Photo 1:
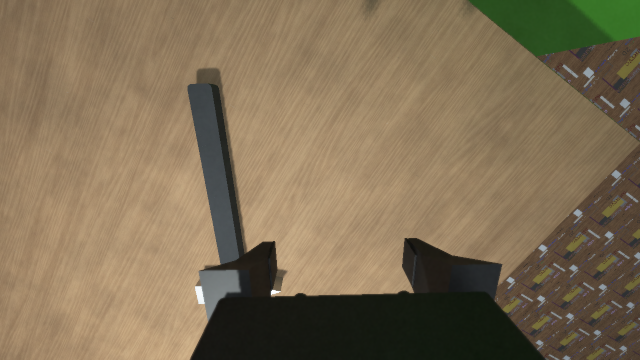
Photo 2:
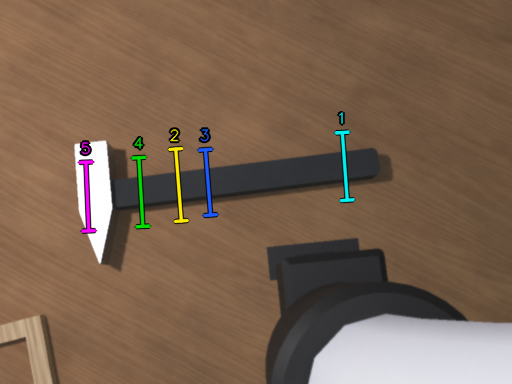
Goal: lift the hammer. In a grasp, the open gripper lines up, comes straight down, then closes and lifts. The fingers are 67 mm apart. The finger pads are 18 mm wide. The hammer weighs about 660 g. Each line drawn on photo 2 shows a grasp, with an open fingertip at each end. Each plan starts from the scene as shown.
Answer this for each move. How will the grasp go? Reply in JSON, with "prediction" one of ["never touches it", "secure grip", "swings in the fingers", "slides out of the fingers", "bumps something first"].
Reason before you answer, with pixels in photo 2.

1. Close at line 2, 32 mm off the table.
Open fingertips: (175, 149) and (181, 220)
Way in: clear.
Between the pads: nothing. They close 10 mm short of it.
Answer: {"prediction": "never touches it"}

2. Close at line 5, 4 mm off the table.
Open fingertips: (85, 162) and (88, 230)
Way in: a finger hits the hammer at (86, 227).
Answer: {"prediction": "bumps something first"}
